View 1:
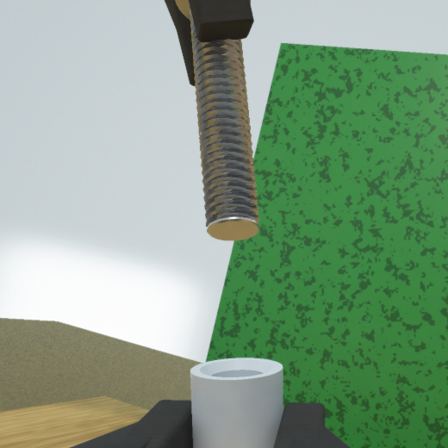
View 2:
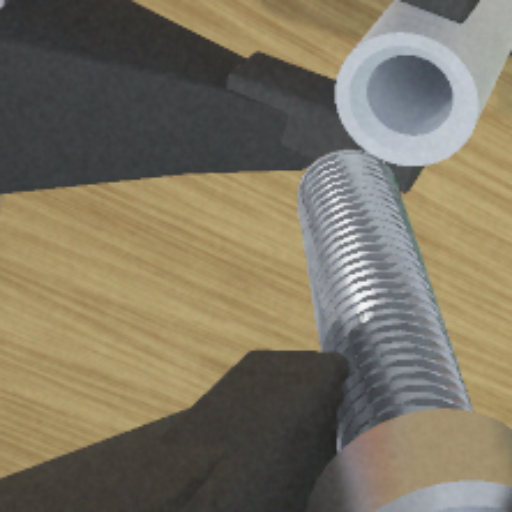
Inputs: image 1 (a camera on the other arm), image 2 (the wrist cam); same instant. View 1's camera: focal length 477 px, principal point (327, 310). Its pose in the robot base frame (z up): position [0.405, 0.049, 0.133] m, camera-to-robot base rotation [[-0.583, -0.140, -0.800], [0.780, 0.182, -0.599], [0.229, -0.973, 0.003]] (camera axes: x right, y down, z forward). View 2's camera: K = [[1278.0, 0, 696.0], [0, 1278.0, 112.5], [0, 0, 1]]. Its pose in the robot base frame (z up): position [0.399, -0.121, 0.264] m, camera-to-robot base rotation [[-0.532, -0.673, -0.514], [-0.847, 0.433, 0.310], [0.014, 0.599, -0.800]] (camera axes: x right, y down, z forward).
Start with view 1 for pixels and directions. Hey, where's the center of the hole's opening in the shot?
(237, 367)
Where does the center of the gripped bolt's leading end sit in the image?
(233, 231)
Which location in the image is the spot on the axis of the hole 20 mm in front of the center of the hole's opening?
(235, 279)
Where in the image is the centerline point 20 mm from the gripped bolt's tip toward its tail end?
(226, 149)
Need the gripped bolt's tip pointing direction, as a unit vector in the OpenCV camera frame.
[0.13, 0.97, -0.22]
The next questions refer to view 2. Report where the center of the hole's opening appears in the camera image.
(406, 100)
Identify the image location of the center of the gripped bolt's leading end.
(346, 192)
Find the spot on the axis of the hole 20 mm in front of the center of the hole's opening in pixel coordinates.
(371, 157)
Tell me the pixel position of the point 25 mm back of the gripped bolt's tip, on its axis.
(371, 289)
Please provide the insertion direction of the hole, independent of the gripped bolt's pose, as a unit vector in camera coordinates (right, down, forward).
[0.02, -0.37, 0.93]
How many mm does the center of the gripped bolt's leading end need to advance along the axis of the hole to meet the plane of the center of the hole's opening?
30.5 mm
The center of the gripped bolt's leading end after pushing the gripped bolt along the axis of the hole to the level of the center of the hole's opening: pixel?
(405, 100)
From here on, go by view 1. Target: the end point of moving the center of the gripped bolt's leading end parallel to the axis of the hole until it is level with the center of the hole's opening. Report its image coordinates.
(237, 368)
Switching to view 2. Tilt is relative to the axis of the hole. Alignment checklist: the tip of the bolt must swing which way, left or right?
right
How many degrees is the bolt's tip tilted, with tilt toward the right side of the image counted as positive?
-21.1°
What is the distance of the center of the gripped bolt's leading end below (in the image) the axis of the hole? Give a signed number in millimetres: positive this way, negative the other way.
-0.1
